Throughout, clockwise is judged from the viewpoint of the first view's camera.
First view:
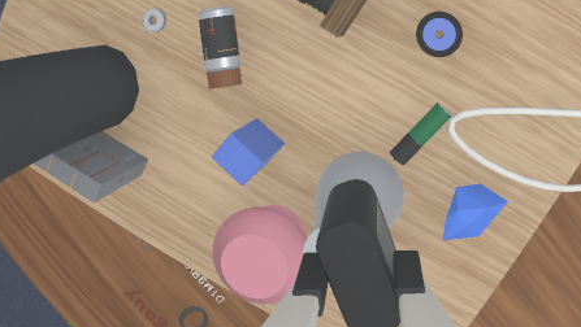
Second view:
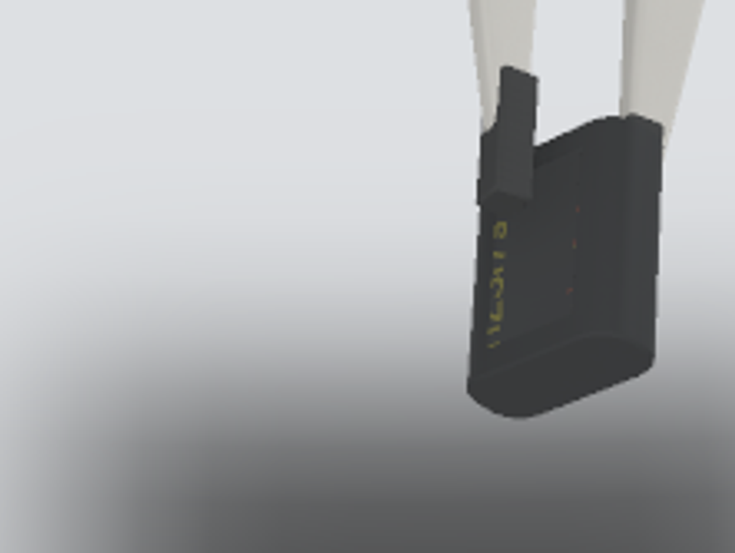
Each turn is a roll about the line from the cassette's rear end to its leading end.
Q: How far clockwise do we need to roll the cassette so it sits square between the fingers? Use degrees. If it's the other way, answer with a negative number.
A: 18

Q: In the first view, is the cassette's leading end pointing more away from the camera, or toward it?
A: away

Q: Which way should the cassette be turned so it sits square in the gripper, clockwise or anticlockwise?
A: clockwise
